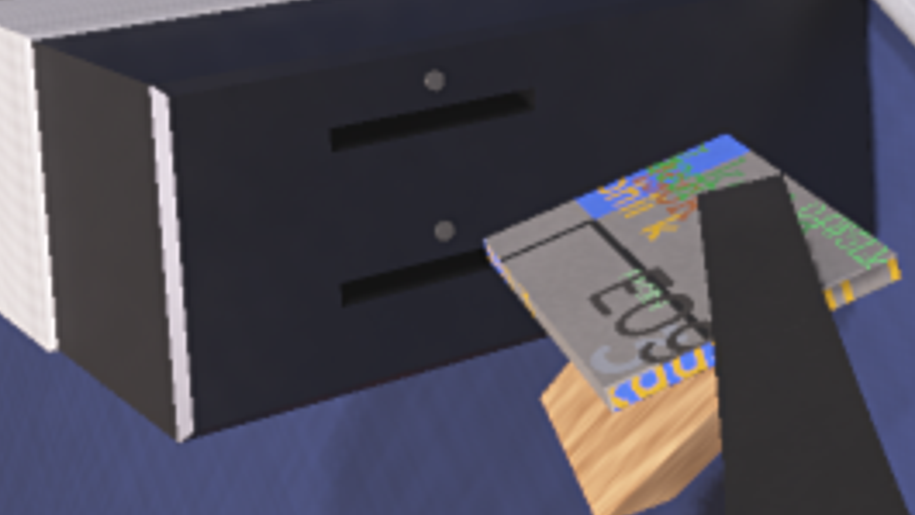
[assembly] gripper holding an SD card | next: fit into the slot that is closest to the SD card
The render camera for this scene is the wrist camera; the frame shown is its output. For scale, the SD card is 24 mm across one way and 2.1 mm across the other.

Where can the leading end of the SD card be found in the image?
[609, 195]
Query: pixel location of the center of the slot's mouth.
[436, 119]
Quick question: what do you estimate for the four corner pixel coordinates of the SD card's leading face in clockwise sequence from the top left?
[482, 238], [725, 133], [732, 154], [489, 260]
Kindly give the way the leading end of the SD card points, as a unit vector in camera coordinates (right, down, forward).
[-0.30, -0.13, 0.95]
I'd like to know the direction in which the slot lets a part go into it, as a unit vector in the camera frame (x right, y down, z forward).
[-0.55, -0.03, 0.83]
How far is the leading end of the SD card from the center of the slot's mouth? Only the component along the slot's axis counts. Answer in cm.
3.06 cm
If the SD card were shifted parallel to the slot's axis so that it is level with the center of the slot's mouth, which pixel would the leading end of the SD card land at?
[435, 138]
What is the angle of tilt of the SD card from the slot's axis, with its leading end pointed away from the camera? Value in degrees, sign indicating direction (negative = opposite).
13
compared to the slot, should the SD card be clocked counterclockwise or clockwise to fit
clockwise
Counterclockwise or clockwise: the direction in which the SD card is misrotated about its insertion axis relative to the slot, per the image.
counterclockwise
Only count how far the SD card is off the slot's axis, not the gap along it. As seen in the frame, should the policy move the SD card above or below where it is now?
Above
